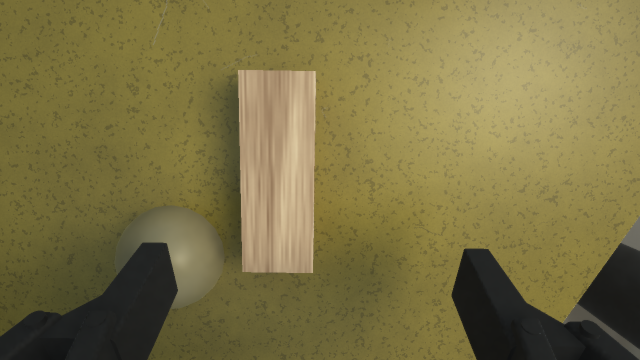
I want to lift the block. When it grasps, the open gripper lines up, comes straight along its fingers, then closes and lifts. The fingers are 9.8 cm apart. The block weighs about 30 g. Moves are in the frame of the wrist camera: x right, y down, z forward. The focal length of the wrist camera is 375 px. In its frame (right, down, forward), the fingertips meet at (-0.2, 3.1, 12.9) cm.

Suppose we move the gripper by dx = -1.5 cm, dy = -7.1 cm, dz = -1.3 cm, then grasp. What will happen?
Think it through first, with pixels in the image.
Open fingertips: (109, 47) and (425, 54)
Their height above the table: 3.9 cm
Way in: clear.
Between the pads: nothing. They close 1.2 cm short of it.
Answer: The fingers miss it, and close on air.

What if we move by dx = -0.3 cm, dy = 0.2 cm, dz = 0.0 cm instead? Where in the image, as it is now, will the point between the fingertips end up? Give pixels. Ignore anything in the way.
(308, 276)

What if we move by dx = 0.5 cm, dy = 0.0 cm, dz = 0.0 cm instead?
(331, 270)

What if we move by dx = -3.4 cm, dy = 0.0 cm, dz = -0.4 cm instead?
(212, 273)
